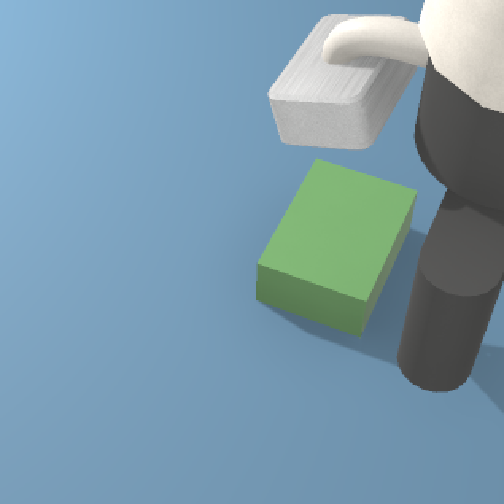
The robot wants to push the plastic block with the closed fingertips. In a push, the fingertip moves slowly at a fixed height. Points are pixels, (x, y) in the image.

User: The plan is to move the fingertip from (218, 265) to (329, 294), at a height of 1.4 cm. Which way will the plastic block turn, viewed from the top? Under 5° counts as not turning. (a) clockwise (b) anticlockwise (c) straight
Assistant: b
